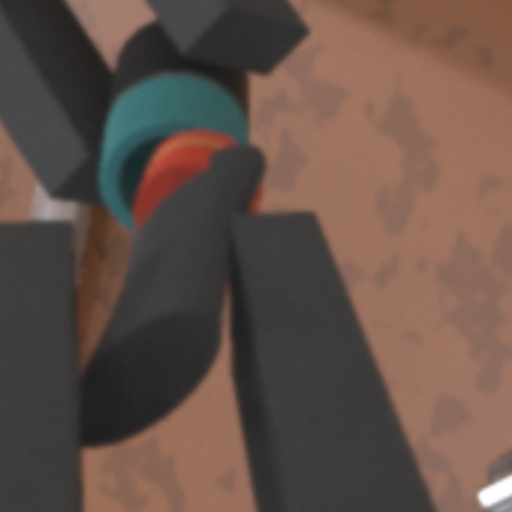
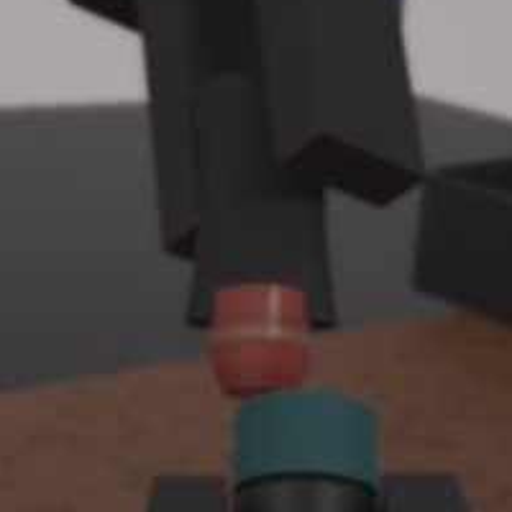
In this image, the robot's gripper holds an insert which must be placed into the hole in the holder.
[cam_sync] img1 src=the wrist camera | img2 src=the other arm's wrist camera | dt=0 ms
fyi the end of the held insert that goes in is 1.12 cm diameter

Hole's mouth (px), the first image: (175, 184)
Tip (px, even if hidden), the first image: (210, 169)
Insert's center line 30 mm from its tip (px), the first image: (156, 330)
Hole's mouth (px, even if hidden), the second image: (304, 415)
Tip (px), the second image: (258, 394)
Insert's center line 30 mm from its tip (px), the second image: (264, 141)
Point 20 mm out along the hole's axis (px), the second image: (304, 251)
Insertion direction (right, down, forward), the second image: [-0.04, 0.85, -0.53]
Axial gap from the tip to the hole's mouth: 2.5 mm
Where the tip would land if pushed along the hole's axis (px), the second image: (258, 415)
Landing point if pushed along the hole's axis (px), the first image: (210, 156)
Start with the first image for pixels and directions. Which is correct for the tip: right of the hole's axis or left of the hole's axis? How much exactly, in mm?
Right, 3.4 mm
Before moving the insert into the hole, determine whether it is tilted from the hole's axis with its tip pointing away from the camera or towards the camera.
Away
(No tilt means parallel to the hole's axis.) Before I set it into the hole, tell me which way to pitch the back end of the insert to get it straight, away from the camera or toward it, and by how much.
Away from the camera by 6°
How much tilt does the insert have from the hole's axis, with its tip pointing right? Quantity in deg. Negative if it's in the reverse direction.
+8
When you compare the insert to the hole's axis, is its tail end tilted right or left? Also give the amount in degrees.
Left, 8 deg
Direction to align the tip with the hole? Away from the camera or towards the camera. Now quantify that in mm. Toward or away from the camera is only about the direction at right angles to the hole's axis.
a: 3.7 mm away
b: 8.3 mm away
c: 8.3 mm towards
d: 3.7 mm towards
a
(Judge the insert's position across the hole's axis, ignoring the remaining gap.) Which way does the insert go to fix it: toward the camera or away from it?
Away from the camera, 3.7 mm.
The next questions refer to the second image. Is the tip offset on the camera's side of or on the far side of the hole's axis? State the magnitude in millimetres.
Far side, 0.4 mm
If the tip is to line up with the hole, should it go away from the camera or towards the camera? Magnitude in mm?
Towards, 0.4 mm
